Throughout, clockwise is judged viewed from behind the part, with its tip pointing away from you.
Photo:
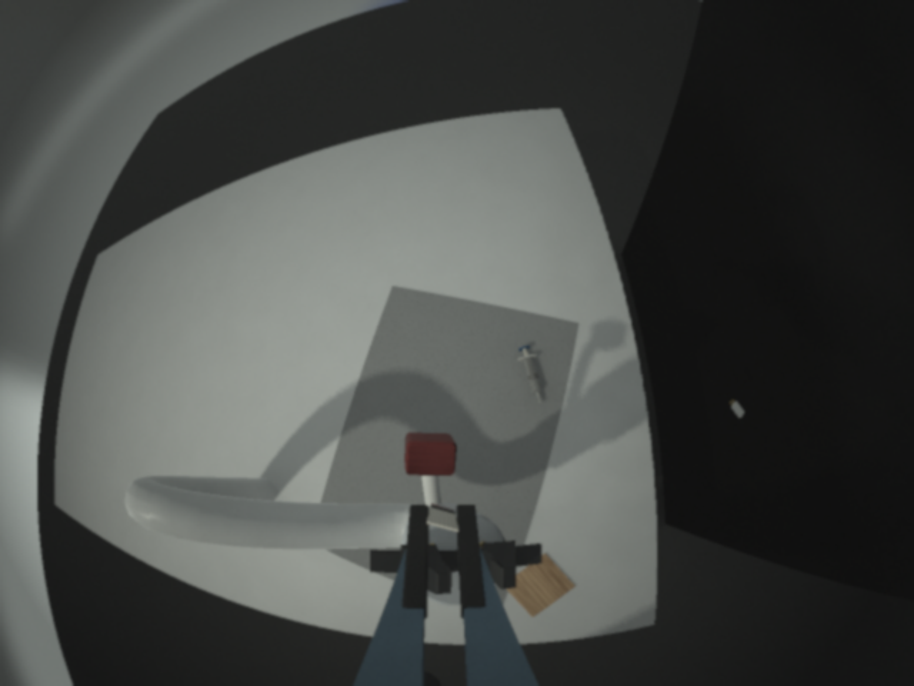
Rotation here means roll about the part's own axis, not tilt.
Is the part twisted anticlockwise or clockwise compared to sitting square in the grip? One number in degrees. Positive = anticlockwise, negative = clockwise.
-17
